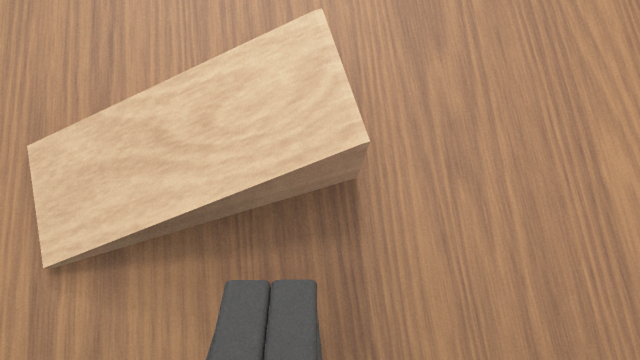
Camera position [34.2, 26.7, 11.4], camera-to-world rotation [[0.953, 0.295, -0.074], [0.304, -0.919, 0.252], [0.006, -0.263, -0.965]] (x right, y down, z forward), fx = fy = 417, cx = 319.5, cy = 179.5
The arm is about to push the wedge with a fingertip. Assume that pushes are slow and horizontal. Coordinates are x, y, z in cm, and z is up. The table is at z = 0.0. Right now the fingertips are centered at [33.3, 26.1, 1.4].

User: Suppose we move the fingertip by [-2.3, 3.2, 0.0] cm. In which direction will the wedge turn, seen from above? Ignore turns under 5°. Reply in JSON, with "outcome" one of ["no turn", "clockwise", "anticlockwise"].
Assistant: {"outcome": "no turn"}

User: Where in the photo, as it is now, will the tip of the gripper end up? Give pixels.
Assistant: [228, 152]

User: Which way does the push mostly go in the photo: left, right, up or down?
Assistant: up

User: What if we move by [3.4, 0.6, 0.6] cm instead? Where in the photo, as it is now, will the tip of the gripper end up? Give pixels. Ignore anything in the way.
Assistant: [428, 333]

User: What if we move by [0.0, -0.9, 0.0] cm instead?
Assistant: [260, 348]

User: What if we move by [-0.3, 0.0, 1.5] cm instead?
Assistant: [253, 306]
